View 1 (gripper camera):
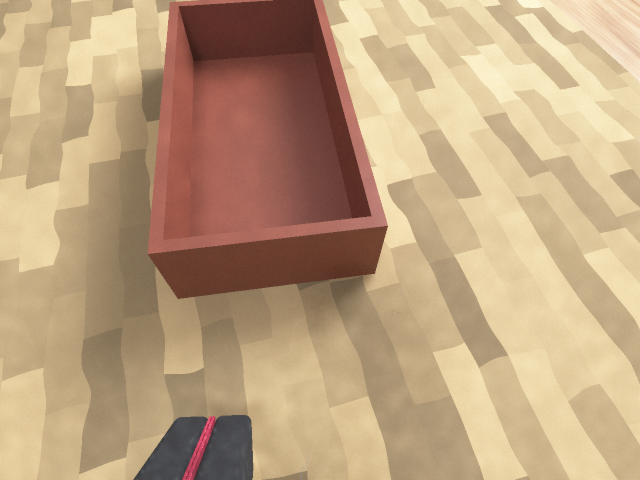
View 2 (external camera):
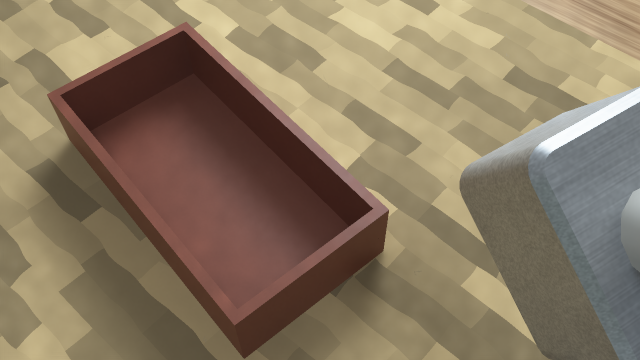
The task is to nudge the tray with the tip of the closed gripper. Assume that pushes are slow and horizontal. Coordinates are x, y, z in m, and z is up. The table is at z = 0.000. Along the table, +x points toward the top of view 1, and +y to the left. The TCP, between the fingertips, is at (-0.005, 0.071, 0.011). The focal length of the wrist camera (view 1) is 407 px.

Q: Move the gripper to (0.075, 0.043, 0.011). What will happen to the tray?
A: It slides, and turns counterclockwise by about 10° (seen from above).

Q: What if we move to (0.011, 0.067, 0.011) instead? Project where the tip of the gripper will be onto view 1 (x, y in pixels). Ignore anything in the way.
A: (236, 380)
